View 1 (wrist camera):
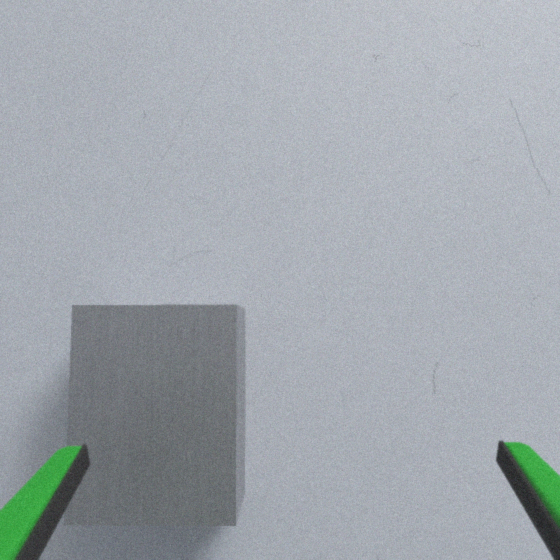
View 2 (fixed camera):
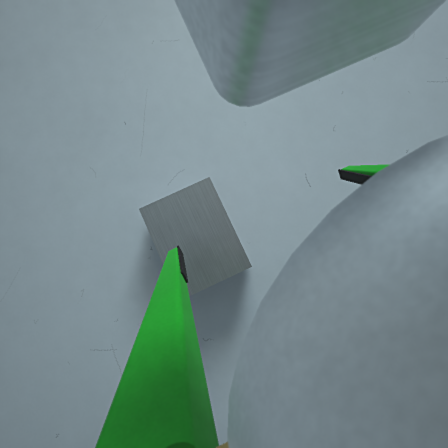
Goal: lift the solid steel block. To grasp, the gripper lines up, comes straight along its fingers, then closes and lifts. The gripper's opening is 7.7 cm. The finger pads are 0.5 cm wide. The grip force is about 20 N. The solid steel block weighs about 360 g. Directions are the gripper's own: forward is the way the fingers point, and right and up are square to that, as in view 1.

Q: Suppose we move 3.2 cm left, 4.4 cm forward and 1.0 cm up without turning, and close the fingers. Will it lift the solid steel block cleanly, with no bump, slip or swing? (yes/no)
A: yes

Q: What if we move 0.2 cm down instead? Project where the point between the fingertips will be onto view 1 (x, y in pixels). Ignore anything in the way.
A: (291, 462)

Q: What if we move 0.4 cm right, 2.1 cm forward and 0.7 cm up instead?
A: (308, 368)

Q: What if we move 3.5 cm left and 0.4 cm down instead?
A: (111, 473)
